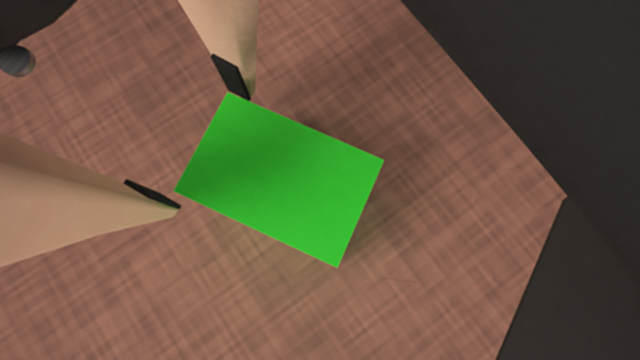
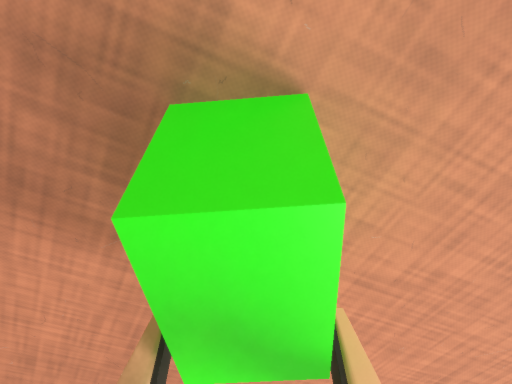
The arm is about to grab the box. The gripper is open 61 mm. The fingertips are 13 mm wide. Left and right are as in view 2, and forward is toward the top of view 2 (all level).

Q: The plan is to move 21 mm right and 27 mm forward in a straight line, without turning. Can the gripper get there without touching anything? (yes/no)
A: no
